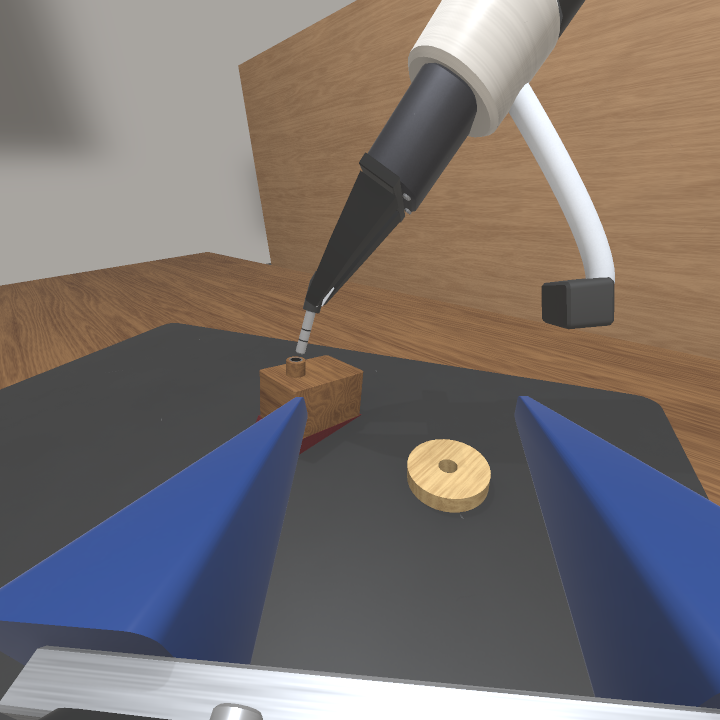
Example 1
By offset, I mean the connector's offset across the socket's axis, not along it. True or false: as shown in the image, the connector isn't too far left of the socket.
True

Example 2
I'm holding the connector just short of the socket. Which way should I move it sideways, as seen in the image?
Left.

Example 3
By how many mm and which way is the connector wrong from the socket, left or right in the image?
2.5 mm right

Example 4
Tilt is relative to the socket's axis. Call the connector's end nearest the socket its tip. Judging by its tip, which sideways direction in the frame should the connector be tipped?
Right

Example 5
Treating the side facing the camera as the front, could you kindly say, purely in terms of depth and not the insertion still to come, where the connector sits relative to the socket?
Behind it

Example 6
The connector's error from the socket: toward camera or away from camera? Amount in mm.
Away from camera, 7.6 mm.
